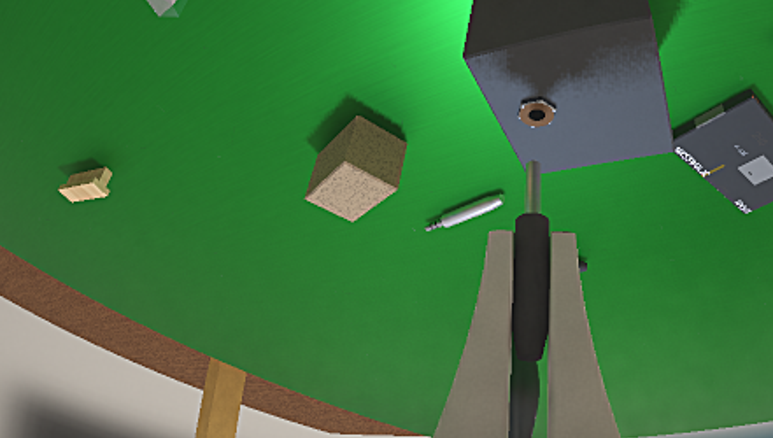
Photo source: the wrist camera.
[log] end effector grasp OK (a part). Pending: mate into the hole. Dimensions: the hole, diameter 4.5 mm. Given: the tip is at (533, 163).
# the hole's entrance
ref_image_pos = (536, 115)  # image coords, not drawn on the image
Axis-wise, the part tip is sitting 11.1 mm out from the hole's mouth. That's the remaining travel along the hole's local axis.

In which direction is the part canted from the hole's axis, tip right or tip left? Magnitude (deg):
0°
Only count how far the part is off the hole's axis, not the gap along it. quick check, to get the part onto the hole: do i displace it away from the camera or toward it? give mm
toward the camera, 7 mm
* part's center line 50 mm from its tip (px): (529, 346)
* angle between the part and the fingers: 3°
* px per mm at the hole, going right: 3.7
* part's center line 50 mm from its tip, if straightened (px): (529, 345)
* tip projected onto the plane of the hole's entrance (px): (534, 132)
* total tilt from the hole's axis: 1°
